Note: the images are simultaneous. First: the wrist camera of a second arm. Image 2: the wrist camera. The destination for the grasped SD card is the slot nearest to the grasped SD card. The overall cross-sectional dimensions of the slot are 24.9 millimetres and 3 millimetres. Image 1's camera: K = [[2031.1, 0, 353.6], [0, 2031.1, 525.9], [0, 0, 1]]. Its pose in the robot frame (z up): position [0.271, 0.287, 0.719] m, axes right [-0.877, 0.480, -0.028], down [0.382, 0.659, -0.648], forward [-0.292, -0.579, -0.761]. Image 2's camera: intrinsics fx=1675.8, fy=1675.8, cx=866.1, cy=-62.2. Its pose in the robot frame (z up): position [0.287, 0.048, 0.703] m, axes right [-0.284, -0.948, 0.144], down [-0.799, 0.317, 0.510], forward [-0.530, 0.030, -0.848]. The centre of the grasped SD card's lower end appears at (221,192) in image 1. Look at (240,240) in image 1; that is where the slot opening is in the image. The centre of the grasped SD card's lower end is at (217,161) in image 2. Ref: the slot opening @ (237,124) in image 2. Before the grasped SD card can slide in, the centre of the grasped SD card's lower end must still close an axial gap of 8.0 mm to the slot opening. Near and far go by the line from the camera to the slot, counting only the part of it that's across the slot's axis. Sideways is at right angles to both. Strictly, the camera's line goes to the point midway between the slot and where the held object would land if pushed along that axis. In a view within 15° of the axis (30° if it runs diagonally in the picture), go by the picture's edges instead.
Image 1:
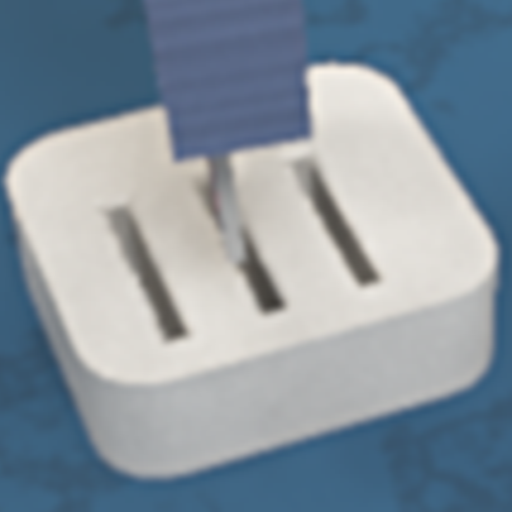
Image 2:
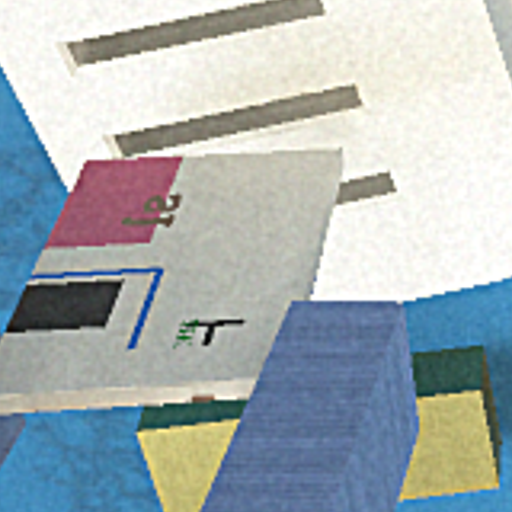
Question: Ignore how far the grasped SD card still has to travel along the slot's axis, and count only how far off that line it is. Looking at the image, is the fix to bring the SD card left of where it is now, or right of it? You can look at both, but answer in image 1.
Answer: The fix is to bring it right.

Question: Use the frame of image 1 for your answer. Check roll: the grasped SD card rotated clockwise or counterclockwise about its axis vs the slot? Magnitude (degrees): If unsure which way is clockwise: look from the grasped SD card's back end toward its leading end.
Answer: clockwise, 11 deg

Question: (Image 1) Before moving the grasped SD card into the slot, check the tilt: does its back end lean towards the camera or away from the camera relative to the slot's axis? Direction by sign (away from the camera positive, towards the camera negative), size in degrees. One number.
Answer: -2

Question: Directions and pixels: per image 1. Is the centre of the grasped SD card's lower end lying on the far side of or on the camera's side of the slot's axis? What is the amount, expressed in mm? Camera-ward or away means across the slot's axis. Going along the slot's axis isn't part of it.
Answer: camera's side, 0.5 mm

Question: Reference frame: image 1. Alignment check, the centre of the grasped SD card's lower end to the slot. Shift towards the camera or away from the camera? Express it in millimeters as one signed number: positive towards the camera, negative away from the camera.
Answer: -0.5
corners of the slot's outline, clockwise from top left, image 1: (195,180), (218,174), (287,304), (263,311)
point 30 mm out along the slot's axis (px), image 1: (220,28)
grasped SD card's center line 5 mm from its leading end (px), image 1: (217,159)
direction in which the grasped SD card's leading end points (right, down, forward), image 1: [0.06, 0.62, 0.78]
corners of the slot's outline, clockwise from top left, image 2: (111,139), (353,87), (363,110), (122,162)
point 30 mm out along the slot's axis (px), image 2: (178,333)
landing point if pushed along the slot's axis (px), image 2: (231,112)
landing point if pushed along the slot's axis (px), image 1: (227,244)
